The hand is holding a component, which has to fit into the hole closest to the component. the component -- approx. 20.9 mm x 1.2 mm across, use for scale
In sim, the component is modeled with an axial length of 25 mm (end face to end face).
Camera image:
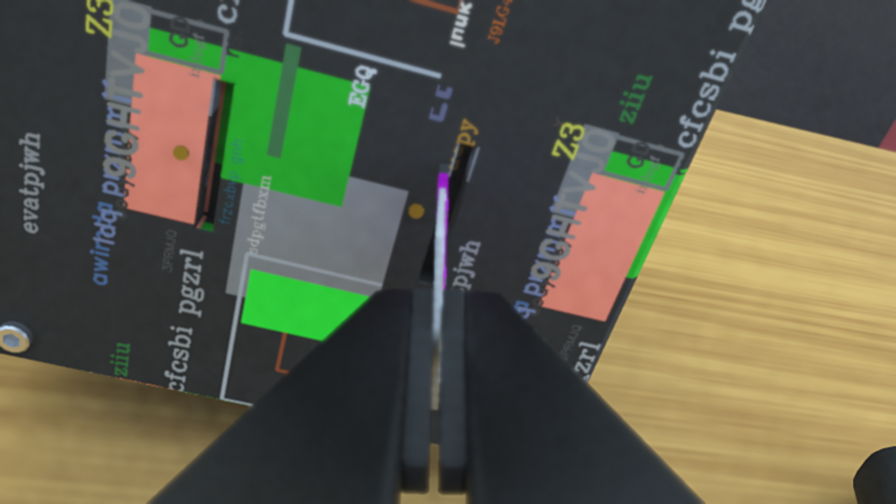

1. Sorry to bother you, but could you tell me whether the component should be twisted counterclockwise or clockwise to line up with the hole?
Clockwise
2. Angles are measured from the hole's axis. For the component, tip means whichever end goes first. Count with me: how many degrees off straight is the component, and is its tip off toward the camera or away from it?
7 degrees, away from the camera.
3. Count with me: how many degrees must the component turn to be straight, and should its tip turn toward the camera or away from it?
7 degrees, toward the camera.
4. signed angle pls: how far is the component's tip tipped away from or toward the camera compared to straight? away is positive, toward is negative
+7°
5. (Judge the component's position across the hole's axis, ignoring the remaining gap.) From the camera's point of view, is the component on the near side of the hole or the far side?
The far side.
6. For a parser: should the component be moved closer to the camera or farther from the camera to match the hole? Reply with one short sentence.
It should be moved closer to the camera.
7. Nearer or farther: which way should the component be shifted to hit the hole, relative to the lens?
Nearer
